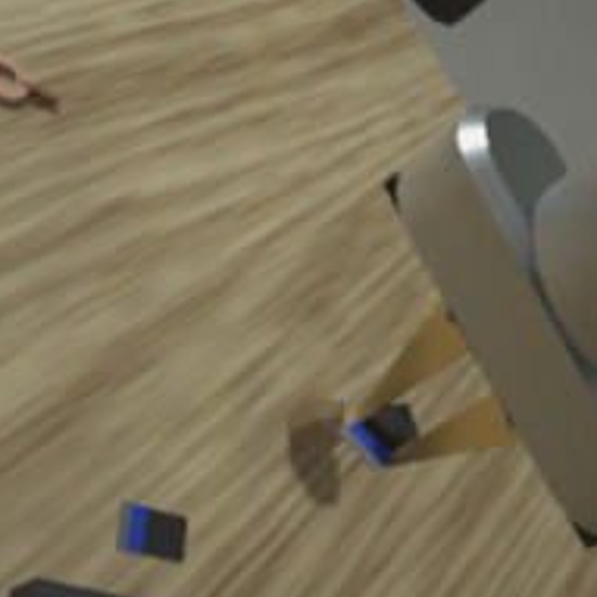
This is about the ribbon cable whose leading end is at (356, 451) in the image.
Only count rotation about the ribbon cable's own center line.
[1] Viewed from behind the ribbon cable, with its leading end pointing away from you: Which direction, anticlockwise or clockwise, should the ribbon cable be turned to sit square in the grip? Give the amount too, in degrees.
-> 19° anticlockwise
